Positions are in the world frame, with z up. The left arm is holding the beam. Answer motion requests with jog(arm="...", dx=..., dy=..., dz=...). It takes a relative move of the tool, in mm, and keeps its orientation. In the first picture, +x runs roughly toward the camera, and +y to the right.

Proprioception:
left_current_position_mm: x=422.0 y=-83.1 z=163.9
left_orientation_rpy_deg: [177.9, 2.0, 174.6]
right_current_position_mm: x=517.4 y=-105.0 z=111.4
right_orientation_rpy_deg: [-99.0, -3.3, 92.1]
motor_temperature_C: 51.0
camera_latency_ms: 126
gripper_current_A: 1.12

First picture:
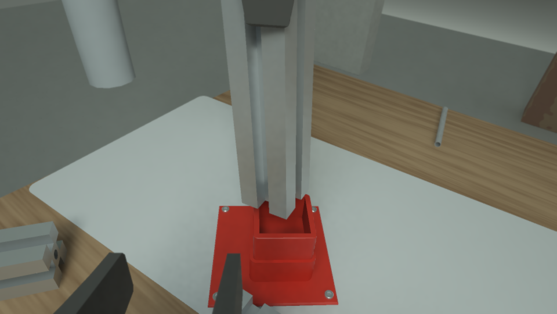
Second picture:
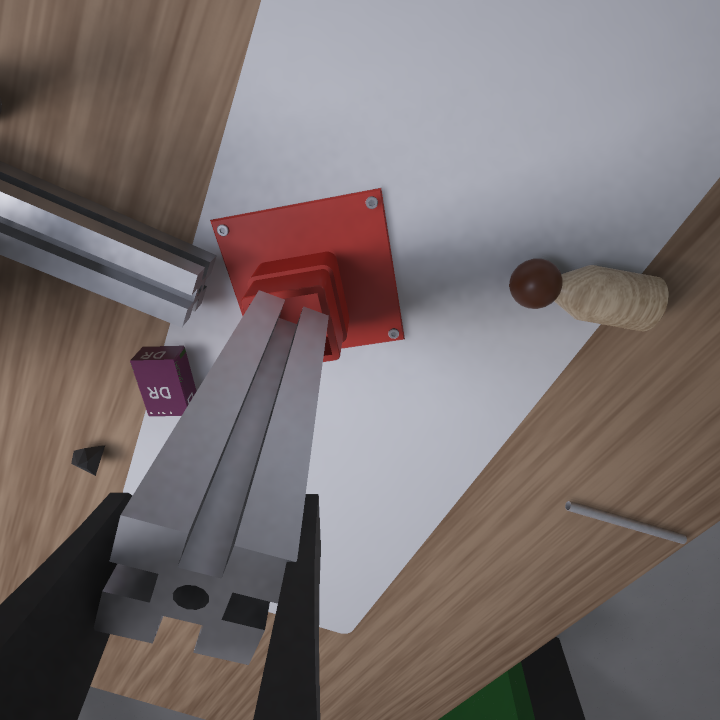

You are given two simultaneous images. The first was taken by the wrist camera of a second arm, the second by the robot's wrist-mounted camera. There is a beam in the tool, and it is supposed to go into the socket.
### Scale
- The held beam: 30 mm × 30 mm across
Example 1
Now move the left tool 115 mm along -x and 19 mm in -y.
jog(arm="left", dx=-115.0, dy=-19.0, dz=0.0)
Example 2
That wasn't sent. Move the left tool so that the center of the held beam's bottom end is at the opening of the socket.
jog(arm="left", dx=-0.2, dy=5.7, dz=-15.7)
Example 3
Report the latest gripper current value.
1.12 A
